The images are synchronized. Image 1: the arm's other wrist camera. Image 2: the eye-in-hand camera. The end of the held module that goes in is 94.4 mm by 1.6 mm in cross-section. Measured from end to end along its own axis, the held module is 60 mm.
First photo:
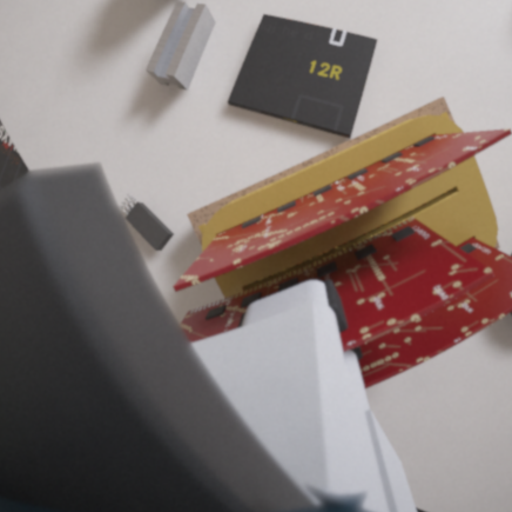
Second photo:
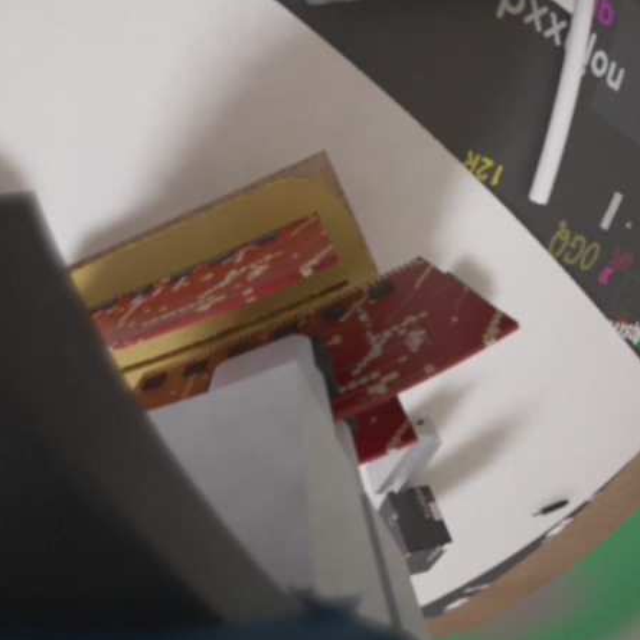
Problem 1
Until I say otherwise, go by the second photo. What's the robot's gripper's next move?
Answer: Shift the held module 19.3 mm left and 13.5 mm farther from the camera. Then push it straight in.

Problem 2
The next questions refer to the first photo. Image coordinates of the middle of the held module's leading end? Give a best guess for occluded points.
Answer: [297, 271]

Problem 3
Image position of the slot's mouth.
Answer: [353, 242]

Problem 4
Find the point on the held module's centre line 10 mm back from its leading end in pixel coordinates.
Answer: [297, 281]

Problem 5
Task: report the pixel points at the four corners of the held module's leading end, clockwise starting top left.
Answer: [193, 309], [406, 219], [408, 222], [195, 312]

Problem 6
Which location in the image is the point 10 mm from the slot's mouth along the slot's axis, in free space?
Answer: [357, 249]

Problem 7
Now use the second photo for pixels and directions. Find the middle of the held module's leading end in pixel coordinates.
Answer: [278, 323]

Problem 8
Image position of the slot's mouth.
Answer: [212, 339]

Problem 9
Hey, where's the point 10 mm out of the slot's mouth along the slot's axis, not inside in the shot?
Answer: [207, 352]

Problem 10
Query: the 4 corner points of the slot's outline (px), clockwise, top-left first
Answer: [100, 374], [340, 282], [342, 288], [102, 379]

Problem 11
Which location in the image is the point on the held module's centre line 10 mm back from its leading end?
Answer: [278, 336]

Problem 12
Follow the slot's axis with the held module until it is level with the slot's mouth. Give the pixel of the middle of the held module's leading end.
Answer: [278, 315]

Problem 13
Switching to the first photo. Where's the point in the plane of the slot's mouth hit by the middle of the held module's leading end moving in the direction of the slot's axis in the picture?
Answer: [297, 265]
